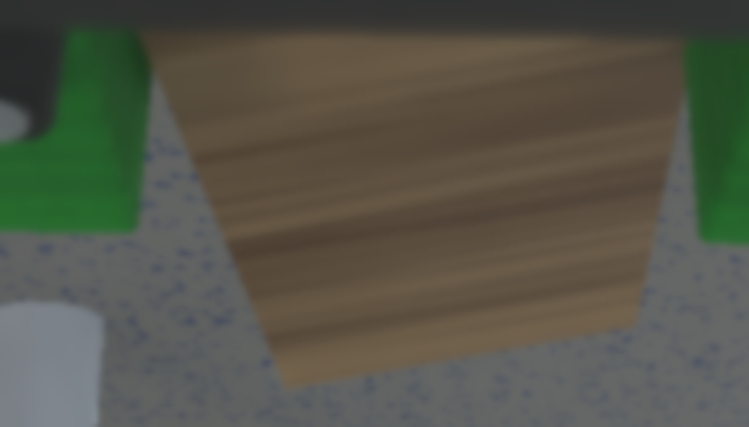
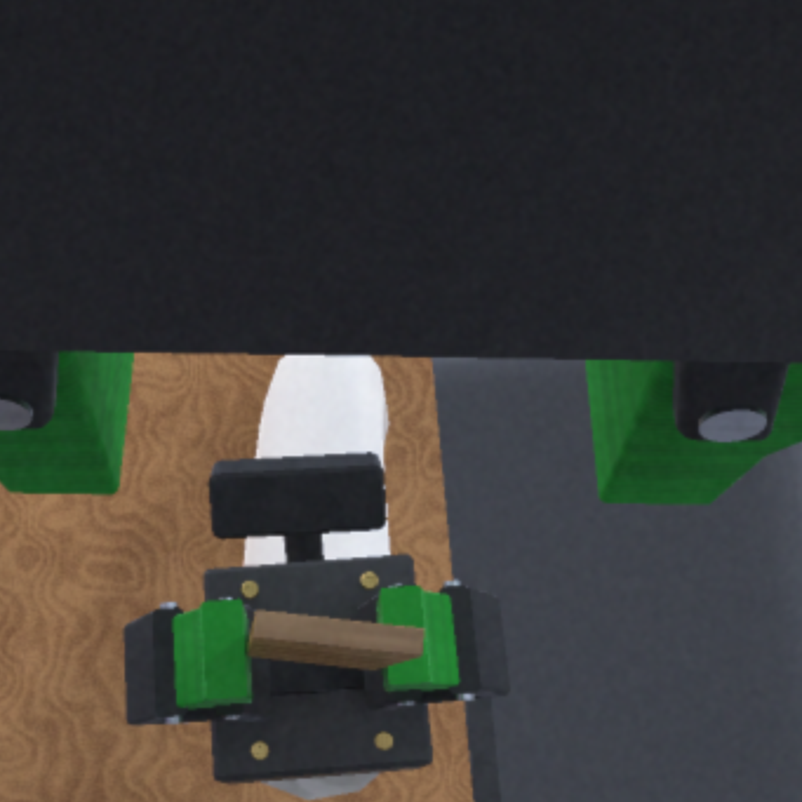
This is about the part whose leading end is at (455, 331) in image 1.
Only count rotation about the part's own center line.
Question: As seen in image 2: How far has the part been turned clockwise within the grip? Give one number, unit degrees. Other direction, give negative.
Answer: 10
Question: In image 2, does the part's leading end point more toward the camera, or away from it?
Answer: toward
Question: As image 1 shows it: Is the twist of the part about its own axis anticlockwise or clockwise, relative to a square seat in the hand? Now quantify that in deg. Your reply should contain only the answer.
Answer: anticlockwise, 10 degrees
